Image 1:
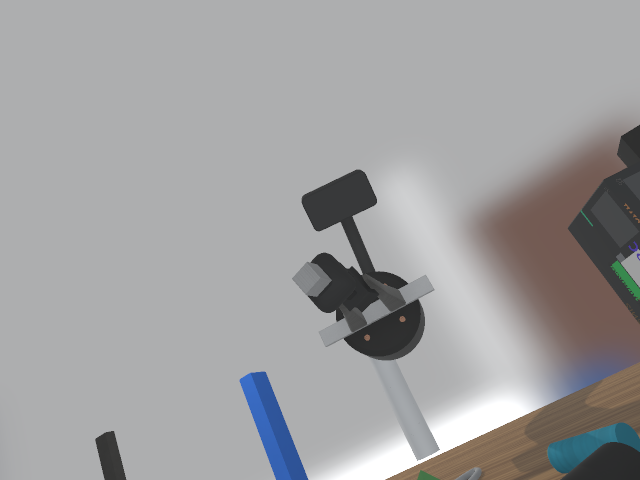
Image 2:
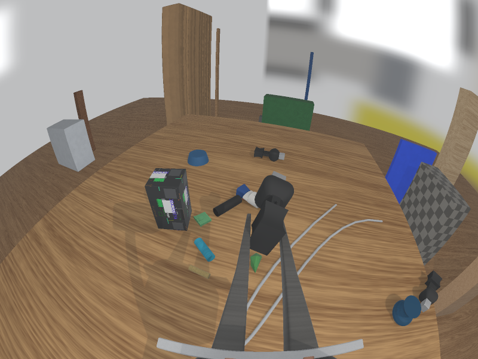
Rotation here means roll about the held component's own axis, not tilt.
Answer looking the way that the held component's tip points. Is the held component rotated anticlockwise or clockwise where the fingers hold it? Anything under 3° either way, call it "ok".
Clockwise
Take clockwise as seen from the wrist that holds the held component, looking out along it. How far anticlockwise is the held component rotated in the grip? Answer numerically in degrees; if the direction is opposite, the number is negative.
-16
